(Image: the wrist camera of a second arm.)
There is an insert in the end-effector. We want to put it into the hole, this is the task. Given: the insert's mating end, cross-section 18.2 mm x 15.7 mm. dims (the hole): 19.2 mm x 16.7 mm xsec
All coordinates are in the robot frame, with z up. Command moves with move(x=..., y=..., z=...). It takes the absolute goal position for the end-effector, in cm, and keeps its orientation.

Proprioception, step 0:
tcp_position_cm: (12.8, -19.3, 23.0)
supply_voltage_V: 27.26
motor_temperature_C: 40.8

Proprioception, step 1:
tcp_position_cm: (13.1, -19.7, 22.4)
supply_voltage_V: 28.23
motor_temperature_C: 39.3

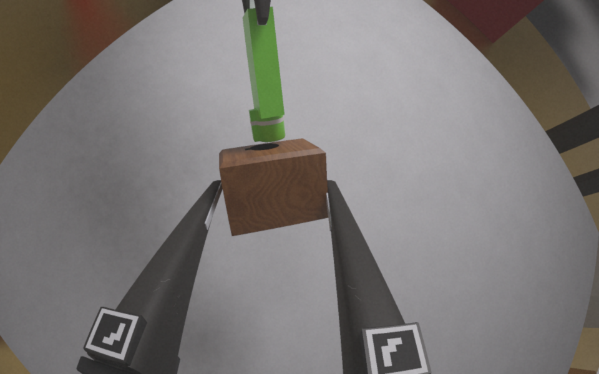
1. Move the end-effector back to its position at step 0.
move(x=12.8, y=-19.3, z=23.0)
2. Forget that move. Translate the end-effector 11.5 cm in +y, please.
move(x=13.1, y=-8.2, z=22.4)
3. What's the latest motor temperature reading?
39.3 C
